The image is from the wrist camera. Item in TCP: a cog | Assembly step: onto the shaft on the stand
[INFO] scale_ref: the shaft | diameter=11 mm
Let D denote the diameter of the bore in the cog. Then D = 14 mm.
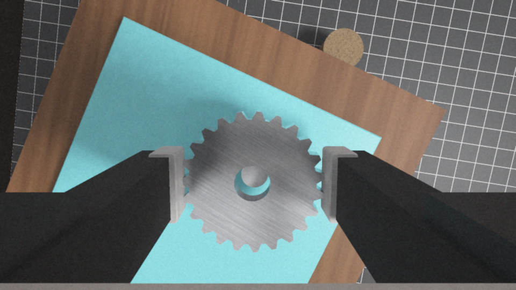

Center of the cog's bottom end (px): (253, 178)
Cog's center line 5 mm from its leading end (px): (252, 181)
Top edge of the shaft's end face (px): (254, 160)
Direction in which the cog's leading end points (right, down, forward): [0.04, -0.14, 0.99]
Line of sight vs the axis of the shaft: 11 degrees

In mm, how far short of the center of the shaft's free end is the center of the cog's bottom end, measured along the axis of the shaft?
Unclear from nearly end-on: probably 0 to 14 mm. A side view would help.
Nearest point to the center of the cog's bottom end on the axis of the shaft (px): (254, 174)
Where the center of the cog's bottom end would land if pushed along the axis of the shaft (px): (253, 178)

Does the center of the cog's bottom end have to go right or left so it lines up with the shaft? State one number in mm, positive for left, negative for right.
-0.7

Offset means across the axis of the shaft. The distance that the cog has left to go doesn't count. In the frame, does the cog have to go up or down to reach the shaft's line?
It has to go up in the frame.
